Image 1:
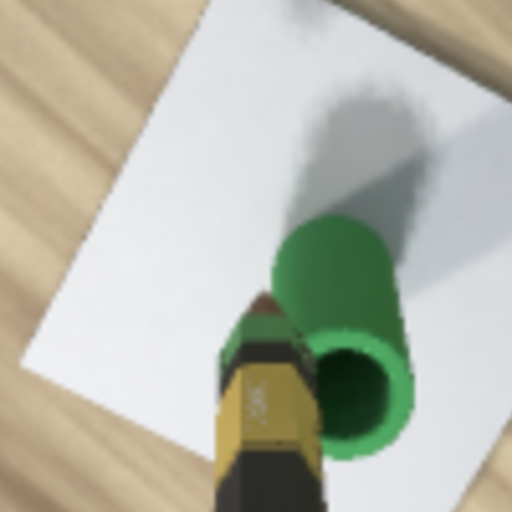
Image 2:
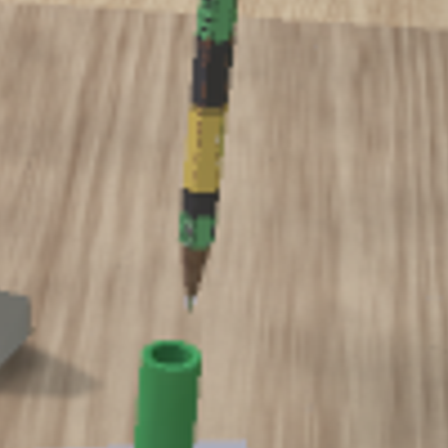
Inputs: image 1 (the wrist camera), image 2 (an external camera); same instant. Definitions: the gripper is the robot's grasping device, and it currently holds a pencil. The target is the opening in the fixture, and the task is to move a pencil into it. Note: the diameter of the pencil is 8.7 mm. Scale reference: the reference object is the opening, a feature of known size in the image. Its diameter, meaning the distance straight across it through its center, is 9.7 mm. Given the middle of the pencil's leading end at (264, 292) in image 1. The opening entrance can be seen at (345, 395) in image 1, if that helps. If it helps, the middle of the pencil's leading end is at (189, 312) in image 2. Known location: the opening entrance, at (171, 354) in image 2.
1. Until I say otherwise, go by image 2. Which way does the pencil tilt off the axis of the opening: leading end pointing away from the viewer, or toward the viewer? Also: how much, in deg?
0°
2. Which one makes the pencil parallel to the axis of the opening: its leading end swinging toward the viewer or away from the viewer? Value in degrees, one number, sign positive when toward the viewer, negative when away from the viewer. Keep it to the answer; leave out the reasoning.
0
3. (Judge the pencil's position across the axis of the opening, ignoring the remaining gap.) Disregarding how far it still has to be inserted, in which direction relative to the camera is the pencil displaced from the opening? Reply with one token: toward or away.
away
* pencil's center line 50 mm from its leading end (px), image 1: (269, 480)
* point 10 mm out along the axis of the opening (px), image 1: (348, 429)
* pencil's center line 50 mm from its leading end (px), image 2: (208, 114)
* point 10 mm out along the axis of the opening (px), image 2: (175, 316)
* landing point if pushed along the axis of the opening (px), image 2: (188, 325)
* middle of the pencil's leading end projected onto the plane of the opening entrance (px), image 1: (263, 282)
